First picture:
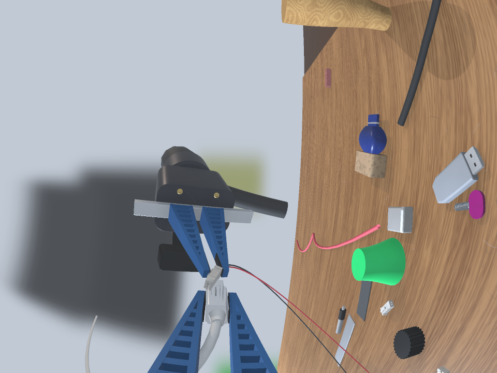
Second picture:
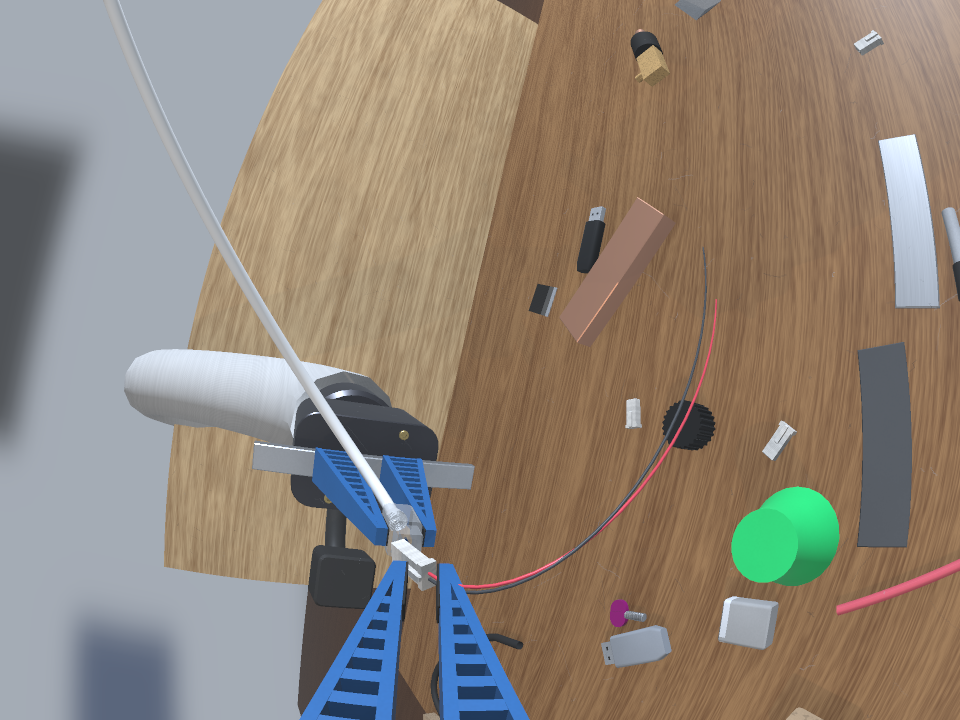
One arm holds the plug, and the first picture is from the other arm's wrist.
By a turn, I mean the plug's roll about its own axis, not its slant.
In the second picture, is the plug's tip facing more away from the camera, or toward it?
away

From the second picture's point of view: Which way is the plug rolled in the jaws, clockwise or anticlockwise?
anticlockwise
